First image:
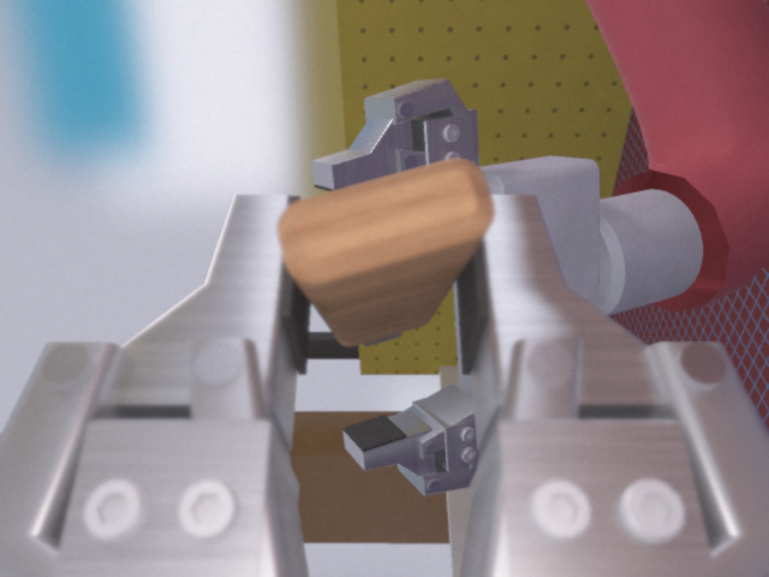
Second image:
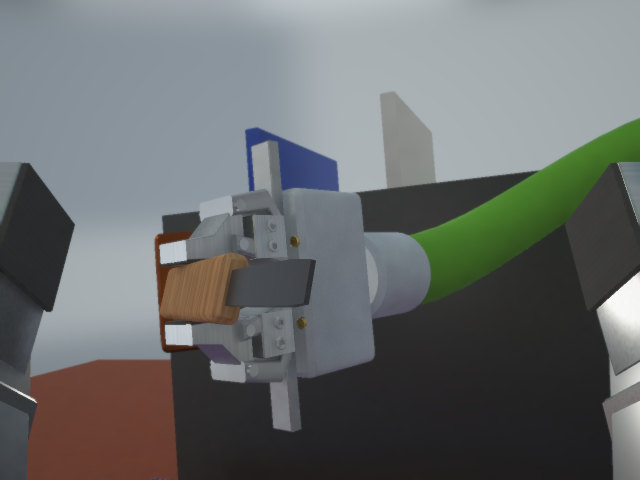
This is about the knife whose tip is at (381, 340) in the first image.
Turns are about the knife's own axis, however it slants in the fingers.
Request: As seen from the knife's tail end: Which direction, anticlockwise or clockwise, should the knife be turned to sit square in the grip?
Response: Clockwise

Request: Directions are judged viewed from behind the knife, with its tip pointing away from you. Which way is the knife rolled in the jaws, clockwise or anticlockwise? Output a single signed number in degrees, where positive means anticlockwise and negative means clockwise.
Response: 16

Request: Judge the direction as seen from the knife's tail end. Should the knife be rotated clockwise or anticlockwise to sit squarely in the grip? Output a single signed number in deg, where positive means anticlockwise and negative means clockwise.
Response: -16
